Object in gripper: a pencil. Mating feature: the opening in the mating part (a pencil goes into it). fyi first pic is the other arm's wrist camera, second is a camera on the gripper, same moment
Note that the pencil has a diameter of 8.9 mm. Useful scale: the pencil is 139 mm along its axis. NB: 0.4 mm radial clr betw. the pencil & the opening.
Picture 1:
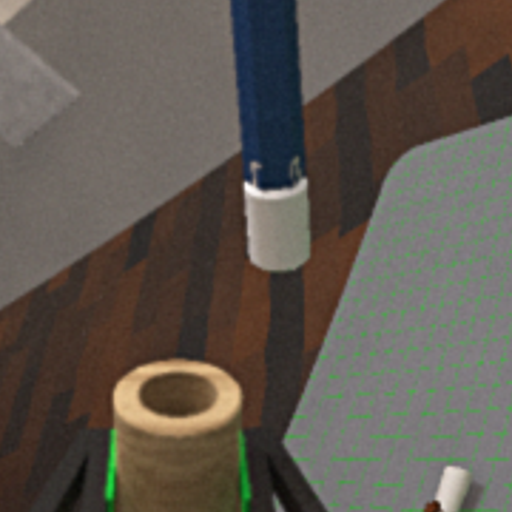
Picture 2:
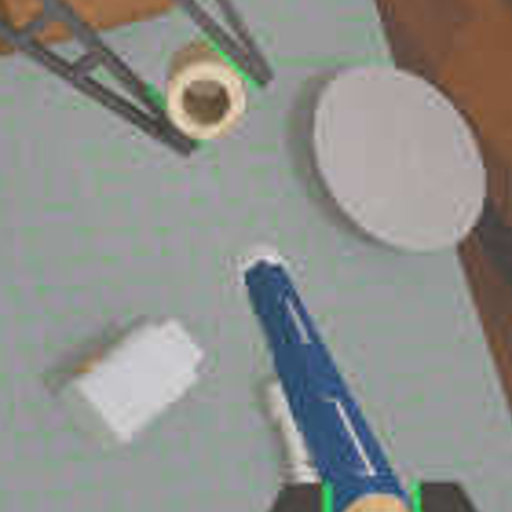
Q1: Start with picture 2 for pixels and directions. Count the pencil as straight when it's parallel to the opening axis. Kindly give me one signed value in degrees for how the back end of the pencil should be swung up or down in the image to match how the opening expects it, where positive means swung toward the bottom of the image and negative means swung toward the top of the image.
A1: +5°

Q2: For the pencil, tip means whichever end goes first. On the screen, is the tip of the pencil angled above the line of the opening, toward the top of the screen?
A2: No

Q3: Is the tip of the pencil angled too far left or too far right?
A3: Too far left

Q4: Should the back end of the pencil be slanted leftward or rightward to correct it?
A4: It should be slanted leftward.

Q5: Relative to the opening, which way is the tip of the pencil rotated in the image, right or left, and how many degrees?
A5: Left, 2 degrees

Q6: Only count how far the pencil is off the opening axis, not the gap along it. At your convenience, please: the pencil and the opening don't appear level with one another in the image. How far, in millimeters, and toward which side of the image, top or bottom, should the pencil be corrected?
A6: Toward the top, 33.0 mm

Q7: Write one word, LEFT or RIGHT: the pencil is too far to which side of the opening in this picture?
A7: RIGHT
